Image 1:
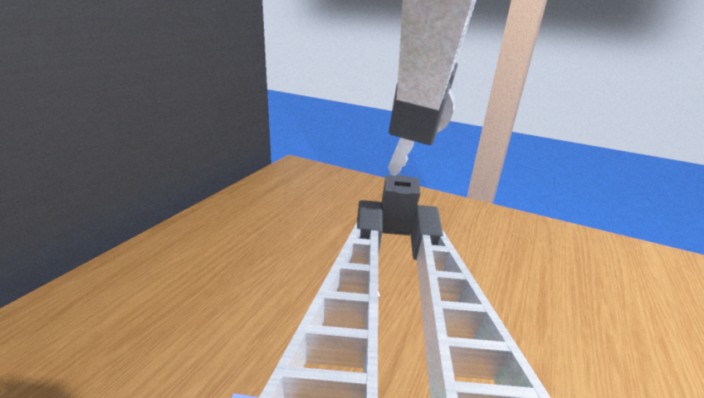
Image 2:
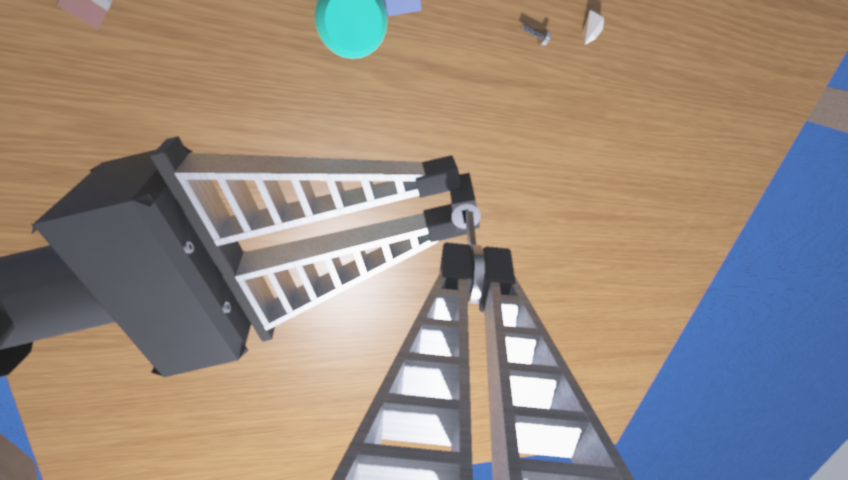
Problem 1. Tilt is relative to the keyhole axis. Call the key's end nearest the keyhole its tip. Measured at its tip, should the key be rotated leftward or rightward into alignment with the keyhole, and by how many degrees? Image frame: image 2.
Leftward, 4°

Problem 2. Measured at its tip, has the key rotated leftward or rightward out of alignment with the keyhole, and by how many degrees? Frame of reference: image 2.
Rightward, 4°

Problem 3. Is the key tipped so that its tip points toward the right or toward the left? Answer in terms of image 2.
Its tip points toward the right.

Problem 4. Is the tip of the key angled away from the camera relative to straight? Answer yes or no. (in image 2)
no

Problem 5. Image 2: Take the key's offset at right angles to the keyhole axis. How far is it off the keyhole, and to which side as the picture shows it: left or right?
1.4 mm to the right

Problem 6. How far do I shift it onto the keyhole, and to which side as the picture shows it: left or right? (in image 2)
1.4 mm to the left

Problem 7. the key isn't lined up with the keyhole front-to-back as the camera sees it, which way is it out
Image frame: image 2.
forward, toward the camera

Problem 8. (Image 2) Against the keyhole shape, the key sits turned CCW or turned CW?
CW

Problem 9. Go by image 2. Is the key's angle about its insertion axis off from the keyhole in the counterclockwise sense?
No.

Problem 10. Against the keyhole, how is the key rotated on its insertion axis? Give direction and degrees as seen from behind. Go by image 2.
Clockwise 16°
